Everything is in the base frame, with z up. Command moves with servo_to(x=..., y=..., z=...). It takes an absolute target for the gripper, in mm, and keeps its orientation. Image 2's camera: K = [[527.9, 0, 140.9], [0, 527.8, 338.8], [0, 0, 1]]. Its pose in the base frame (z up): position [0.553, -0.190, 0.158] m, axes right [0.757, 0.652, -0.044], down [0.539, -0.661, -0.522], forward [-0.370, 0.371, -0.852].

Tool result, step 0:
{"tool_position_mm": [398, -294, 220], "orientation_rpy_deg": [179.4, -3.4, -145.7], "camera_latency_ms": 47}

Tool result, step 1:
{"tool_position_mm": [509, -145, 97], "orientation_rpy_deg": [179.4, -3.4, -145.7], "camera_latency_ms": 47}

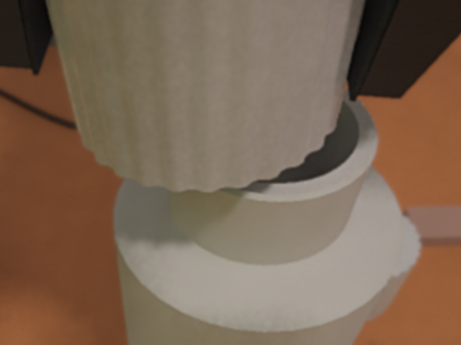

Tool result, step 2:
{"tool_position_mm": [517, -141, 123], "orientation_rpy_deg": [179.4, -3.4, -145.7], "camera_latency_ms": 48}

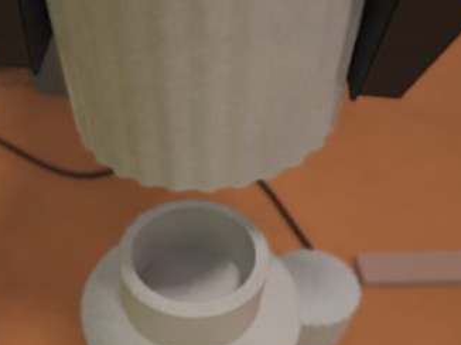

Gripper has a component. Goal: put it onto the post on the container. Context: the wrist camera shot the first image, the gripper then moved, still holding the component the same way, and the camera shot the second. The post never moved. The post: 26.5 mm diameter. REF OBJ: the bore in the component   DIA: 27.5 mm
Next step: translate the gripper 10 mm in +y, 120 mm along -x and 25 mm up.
servo_to(x=397, y=-131, z=148)

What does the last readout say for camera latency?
48 ms

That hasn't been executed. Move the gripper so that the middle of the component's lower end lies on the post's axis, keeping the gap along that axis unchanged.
servo_to(x=517, y=-141, z=123)
